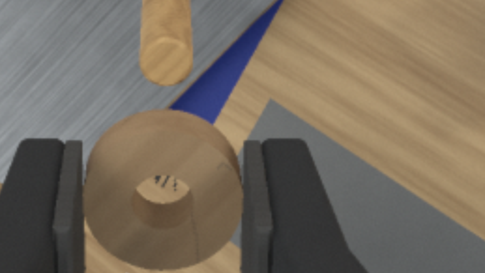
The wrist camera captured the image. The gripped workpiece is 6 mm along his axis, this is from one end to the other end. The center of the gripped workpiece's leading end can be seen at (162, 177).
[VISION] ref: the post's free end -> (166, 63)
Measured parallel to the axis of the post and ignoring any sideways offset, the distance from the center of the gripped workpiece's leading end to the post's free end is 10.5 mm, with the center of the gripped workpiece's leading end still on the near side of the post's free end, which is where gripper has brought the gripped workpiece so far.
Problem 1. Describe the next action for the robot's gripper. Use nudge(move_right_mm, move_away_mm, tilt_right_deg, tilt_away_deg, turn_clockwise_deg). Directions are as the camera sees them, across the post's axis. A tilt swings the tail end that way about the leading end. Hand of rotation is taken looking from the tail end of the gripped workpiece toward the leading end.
nudge(0.4, -10.1, 0, 0, 0)
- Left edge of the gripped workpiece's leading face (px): (85, 177)
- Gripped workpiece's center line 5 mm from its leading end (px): (162, 199)
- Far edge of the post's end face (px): (166, 84)
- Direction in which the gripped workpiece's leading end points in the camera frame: [0.00, -0.38, 0.93]
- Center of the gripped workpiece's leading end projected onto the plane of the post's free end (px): (163, 135)
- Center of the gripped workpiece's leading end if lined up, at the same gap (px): (166, 101)
